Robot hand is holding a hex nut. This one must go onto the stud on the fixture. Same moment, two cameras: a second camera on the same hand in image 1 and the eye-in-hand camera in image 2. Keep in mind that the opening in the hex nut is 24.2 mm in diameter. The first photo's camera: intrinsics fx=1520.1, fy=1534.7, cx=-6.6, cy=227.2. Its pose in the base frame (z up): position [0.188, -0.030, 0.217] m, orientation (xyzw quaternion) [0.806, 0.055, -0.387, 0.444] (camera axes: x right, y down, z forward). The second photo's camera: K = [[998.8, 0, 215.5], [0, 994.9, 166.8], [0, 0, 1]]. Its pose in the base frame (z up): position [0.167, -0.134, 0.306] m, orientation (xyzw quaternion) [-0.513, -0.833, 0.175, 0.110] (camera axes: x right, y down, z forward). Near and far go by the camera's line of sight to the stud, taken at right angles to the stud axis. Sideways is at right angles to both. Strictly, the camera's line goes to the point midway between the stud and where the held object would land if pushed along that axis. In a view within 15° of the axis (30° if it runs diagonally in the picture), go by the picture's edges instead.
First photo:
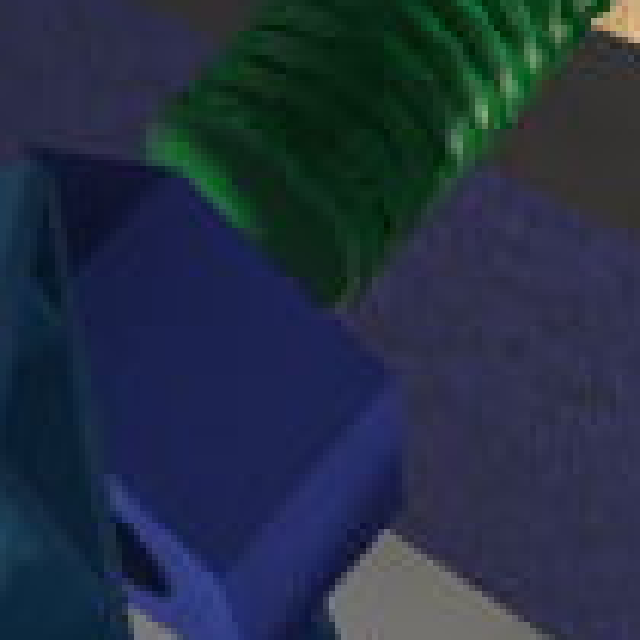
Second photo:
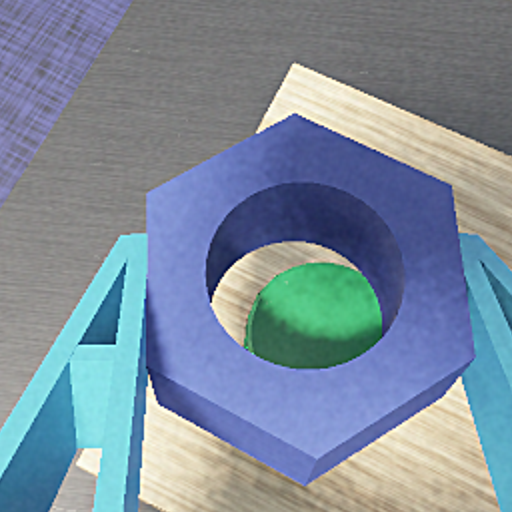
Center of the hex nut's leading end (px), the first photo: (216, 319)
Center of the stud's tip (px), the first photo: (245, 215)
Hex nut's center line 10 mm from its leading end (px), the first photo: (140, 402)
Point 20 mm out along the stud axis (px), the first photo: (95, 379)
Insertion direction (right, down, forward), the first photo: [0.67, -0.67, 0.31]
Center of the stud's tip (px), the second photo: (324, 334)
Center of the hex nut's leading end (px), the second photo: (295, 321)
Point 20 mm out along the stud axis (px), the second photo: (340, 296)
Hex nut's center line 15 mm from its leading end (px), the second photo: (302, 286)
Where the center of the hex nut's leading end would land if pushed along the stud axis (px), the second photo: (291, 336)
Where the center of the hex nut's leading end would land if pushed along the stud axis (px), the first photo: (272, 257)

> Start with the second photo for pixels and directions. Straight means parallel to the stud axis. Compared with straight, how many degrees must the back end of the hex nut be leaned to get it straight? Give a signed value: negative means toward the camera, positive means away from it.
-2°

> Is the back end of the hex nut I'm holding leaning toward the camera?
No.

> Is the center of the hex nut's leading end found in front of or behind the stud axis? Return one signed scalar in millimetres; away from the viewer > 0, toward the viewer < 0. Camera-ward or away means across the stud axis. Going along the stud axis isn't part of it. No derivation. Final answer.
-1.9

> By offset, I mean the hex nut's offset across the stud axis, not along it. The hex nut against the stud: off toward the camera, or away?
toward the camera

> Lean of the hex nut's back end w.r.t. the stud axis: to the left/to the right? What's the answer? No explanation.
Left

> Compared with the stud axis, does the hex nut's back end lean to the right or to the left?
Left
